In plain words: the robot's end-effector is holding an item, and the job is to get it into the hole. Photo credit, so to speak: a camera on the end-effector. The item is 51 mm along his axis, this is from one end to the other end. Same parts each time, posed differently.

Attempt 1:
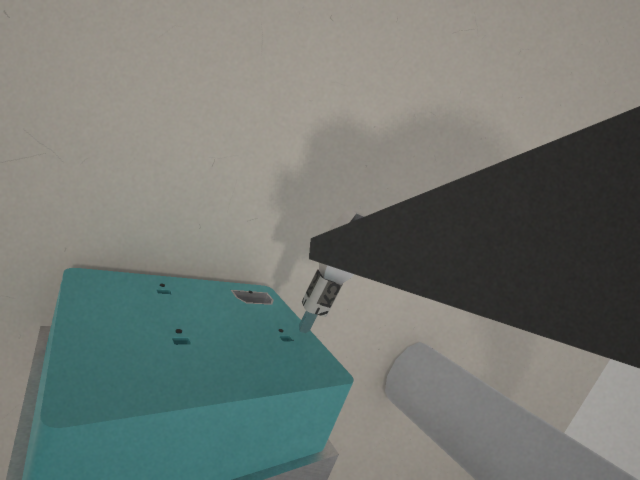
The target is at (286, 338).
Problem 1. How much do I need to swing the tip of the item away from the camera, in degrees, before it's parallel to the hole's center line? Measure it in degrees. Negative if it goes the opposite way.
-1
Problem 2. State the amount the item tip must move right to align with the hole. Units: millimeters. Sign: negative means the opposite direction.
-4.8
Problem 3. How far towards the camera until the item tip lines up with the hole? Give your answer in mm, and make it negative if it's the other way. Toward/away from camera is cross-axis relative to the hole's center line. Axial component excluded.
+4.7
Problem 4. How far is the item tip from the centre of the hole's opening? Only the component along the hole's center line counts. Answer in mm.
2.8 mm

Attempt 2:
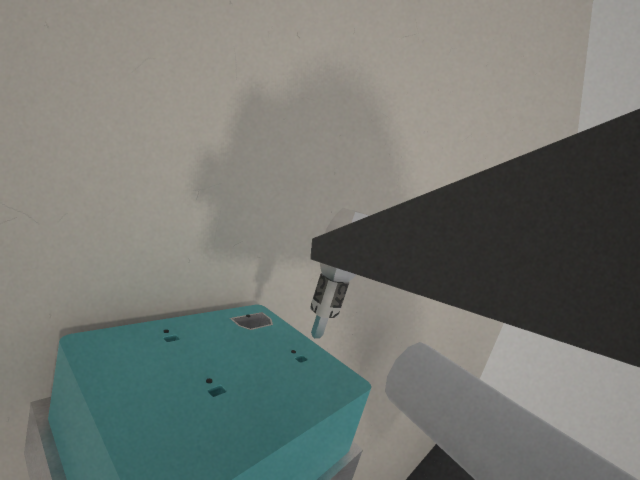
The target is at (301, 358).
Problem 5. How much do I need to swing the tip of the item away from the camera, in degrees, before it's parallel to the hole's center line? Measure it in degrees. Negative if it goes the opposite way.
+1
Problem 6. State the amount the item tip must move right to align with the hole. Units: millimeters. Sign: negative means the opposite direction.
-3.0
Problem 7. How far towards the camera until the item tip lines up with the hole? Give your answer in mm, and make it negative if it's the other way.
-1.9
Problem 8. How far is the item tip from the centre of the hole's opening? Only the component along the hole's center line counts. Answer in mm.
11.6 mm

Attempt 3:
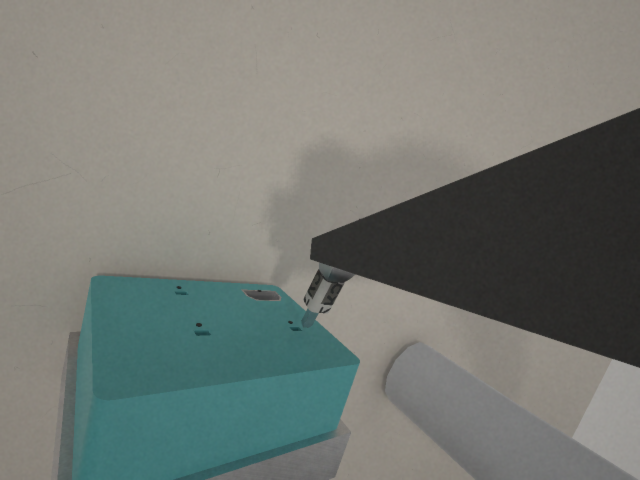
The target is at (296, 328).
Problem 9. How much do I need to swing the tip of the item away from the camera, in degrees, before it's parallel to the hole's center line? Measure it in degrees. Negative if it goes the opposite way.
-10
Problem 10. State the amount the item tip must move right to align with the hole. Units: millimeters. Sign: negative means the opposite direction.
-3.3
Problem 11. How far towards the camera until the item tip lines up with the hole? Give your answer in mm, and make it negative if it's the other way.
-1.5
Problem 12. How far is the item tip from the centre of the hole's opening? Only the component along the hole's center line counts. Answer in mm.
2.9 mm

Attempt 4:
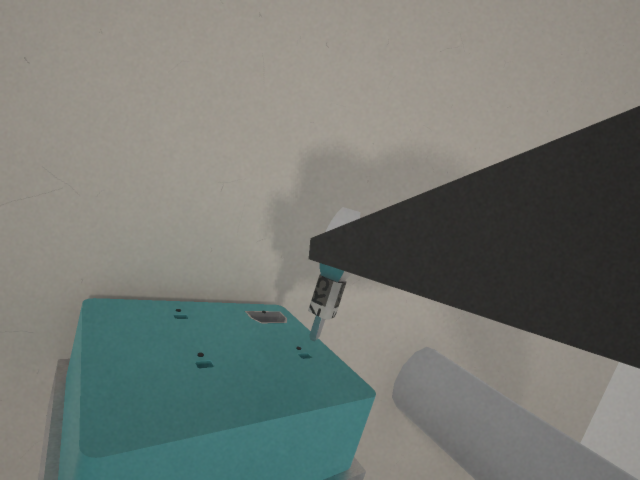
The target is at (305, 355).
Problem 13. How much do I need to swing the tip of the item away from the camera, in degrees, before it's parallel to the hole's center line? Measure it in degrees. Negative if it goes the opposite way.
+2
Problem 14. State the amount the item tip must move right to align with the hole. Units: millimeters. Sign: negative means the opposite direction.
-1.2
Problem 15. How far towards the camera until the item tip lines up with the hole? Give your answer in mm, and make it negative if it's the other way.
+0.3
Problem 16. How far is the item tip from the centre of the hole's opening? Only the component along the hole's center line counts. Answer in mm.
6.9 mm

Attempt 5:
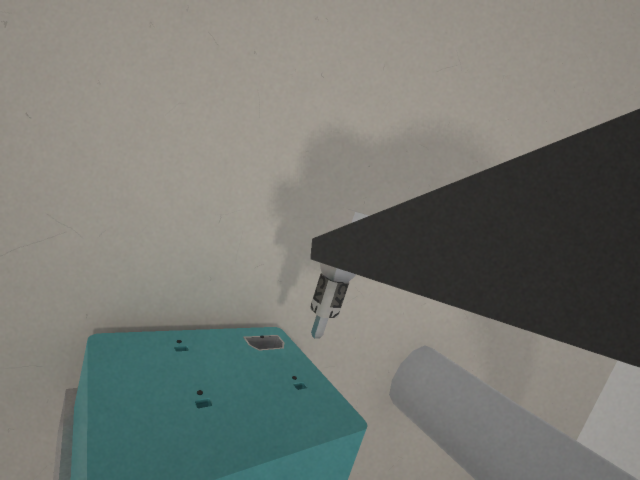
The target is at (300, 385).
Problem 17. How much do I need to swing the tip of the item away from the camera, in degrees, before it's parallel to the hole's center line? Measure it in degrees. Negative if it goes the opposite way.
0
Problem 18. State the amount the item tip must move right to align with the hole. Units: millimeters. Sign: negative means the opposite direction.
0.0
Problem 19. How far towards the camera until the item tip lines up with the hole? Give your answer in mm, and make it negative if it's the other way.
0.0
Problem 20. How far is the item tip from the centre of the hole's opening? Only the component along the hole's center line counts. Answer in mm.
21.5 mm

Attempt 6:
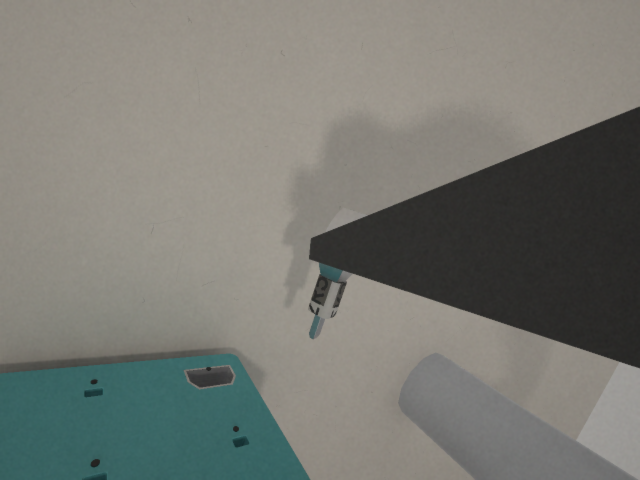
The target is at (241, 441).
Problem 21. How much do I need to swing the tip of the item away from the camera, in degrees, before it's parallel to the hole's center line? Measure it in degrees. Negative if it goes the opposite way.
+2
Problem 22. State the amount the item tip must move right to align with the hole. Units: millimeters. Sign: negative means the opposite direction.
-12.6
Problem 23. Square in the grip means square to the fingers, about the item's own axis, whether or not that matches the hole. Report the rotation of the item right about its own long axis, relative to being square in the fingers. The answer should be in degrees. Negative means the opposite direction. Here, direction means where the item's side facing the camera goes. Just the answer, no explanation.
+21
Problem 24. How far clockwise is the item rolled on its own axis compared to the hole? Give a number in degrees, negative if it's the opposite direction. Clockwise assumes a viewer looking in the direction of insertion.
-21
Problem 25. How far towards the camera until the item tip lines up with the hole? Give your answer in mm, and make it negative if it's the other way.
+26.7
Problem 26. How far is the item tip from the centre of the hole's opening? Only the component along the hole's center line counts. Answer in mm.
28.0 mm

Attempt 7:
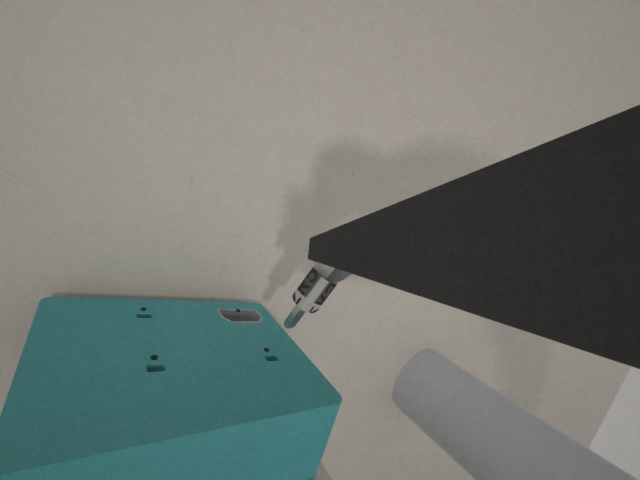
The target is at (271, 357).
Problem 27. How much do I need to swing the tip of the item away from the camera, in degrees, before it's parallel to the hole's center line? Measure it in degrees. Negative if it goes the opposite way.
+2
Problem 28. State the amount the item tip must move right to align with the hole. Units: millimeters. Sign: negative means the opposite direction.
-2.1
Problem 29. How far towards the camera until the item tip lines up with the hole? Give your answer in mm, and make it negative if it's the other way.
+7.2
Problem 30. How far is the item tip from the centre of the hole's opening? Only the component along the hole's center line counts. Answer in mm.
9.7 mm

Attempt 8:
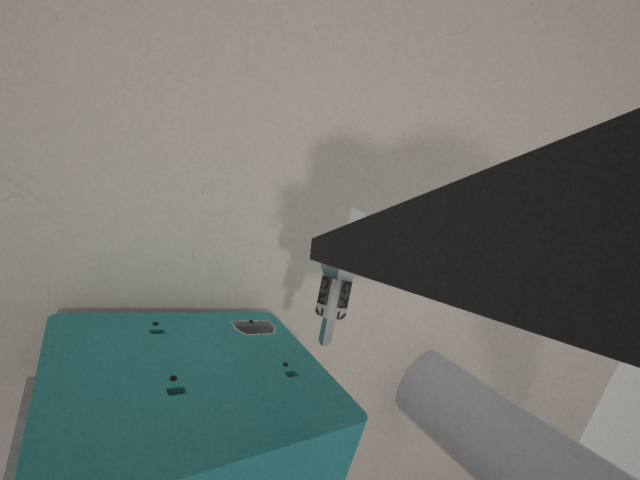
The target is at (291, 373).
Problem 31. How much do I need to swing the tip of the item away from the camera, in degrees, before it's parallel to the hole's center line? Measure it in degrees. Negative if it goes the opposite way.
+11
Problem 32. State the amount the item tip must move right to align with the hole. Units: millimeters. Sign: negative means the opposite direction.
-7.9
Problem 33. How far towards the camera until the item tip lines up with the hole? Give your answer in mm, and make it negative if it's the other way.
+7.2
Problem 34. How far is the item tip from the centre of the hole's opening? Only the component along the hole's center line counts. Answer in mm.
10.4 mm
